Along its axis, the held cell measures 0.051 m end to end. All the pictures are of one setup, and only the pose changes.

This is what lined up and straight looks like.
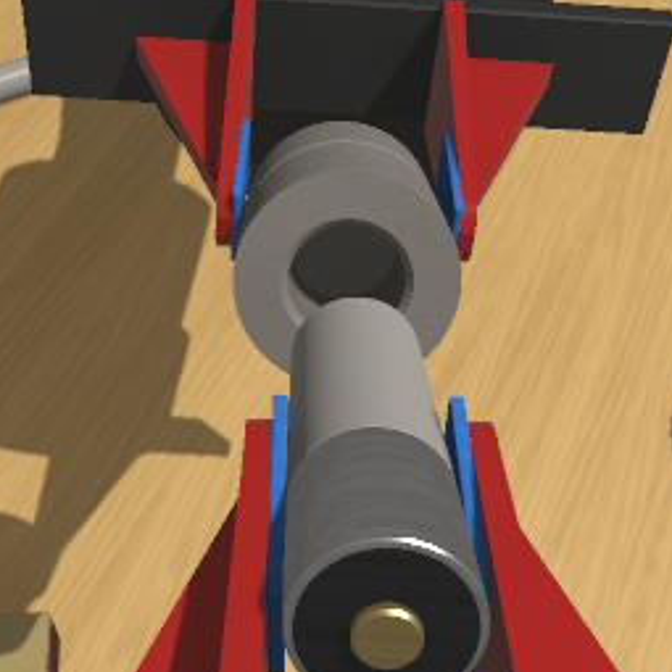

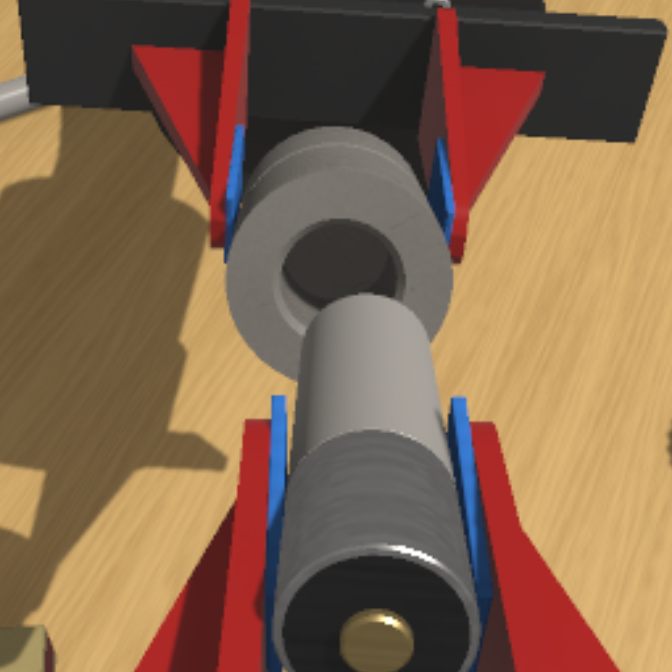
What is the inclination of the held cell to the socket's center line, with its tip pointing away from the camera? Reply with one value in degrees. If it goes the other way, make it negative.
-2.1
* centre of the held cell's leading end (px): (365, 353)
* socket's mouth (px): (338, 283)

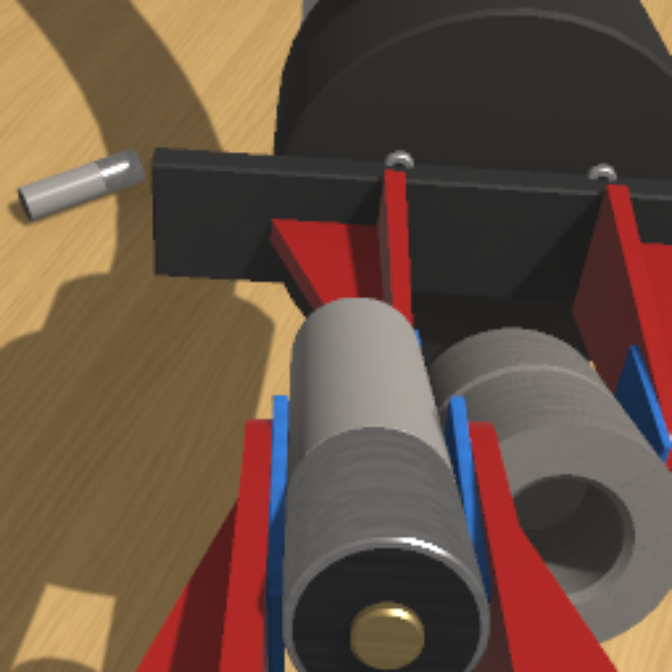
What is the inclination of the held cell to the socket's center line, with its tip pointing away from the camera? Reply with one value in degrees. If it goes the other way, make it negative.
-2.7
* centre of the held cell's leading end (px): (355, 357)
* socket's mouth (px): (559, 542)

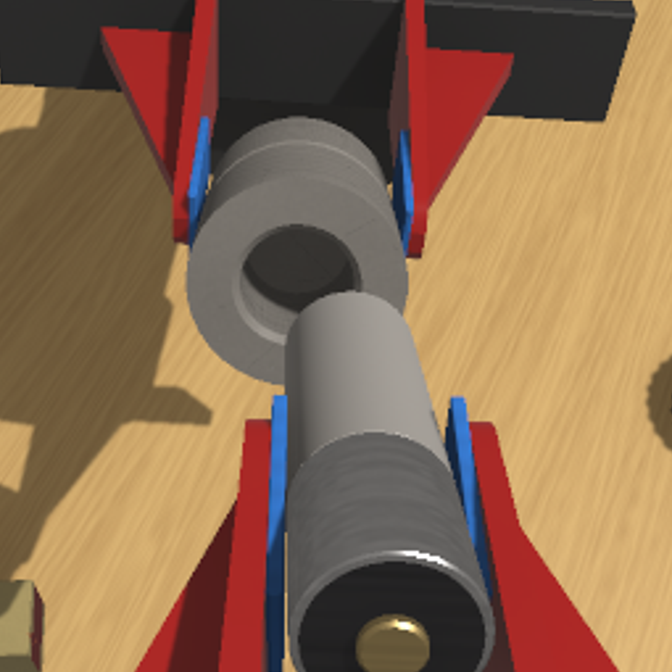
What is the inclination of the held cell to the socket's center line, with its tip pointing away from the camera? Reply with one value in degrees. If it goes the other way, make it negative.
0.7
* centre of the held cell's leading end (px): (348, 350)
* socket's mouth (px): (296, 286)

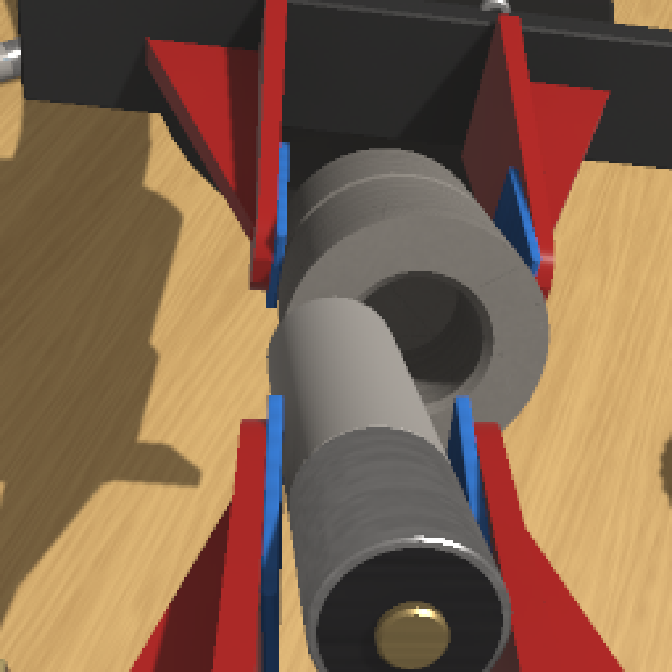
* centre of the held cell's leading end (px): (330, 356)
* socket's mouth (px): (415, 346)

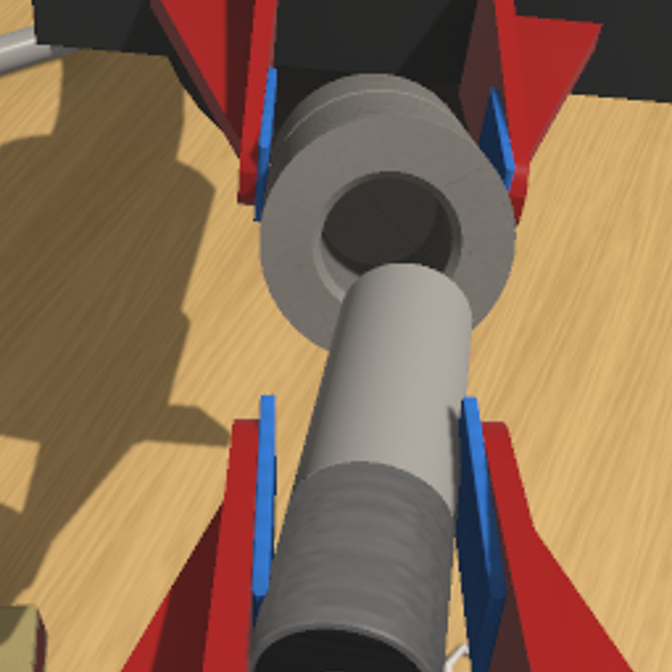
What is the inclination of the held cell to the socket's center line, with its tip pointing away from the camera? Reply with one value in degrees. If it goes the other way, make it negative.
-10.0
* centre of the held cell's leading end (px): (405, 318)
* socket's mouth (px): (387, 245)

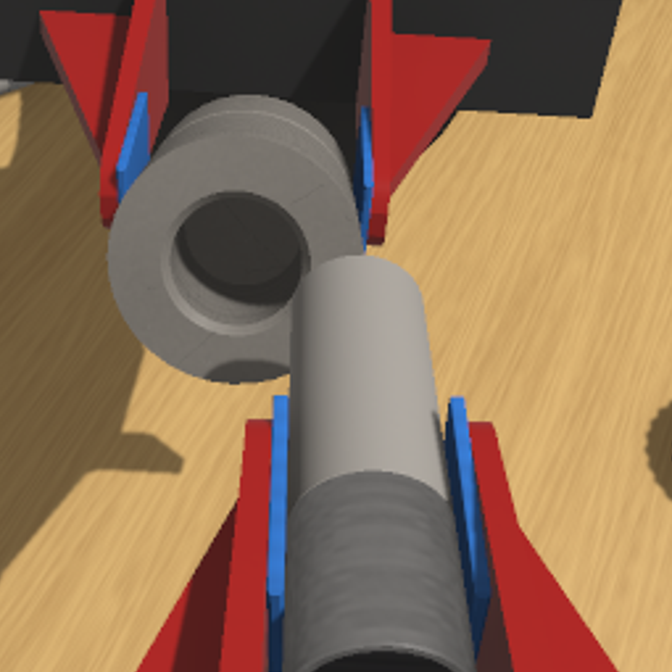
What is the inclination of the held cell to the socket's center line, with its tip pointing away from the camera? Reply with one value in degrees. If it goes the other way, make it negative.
-17.0
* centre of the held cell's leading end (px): (357, 308)
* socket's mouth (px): (235, 265)
